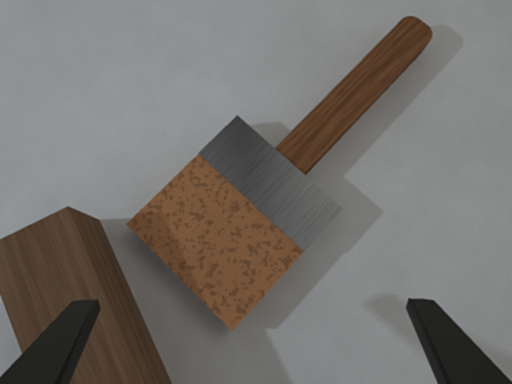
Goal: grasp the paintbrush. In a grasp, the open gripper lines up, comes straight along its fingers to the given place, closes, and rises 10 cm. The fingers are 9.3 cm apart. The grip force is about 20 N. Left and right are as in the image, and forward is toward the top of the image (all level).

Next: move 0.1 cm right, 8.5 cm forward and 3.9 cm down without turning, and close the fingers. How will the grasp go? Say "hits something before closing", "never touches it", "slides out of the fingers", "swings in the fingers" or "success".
never touches it

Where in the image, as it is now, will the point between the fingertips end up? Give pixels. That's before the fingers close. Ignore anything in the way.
(256, 102)

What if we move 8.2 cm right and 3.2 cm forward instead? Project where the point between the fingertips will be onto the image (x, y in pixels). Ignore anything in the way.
(506, 200)

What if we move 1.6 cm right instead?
(306, 303)

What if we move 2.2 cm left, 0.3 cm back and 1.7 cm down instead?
(188, 311)

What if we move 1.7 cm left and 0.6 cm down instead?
(200, 304)

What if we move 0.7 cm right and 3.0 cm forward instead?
(276, 206)

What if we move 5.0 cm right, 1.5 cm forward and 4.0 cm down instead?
(374, 262)

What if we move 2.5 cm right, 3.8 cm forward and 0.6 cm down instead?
(328, 187)
